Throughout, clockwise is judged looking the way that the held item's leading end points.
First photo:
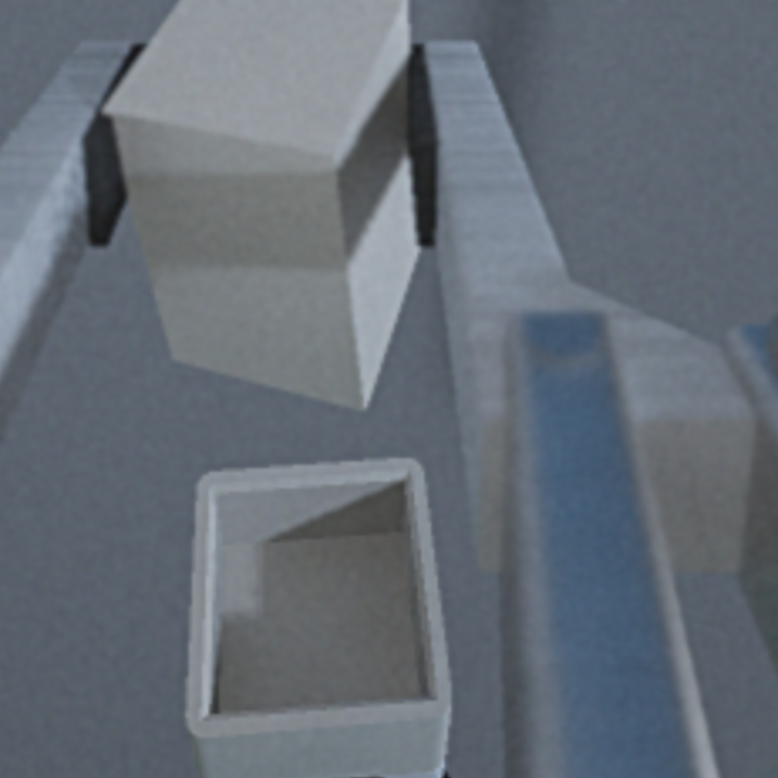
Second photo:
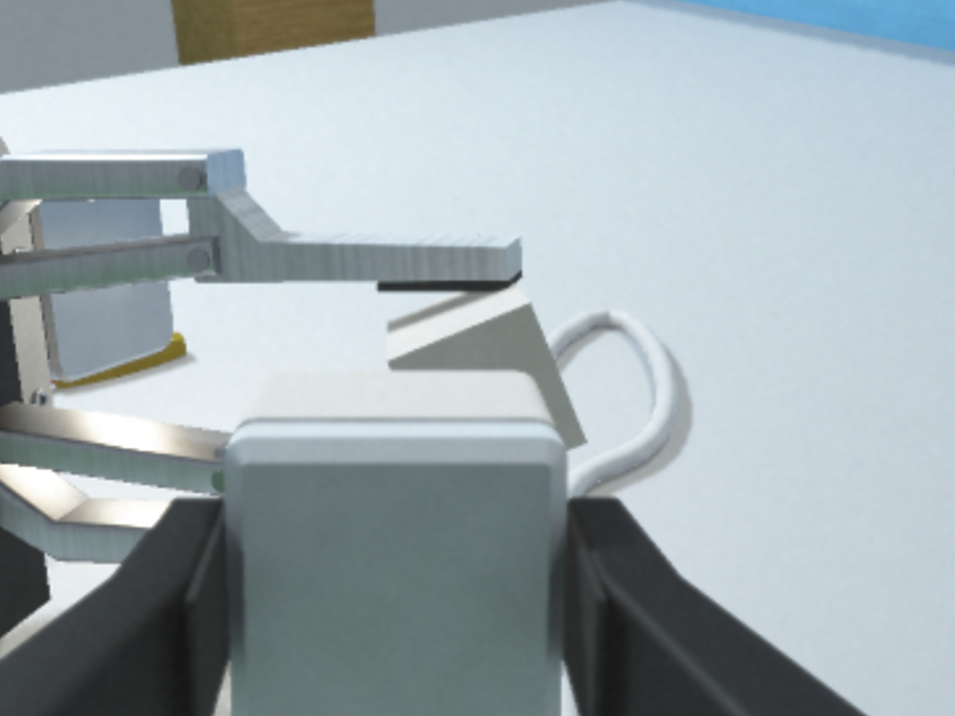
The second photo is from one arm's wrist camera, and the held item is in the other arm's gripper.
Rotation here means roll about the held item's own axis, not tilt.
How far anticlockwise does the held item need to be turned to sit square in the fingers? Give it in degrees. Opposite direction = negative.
18
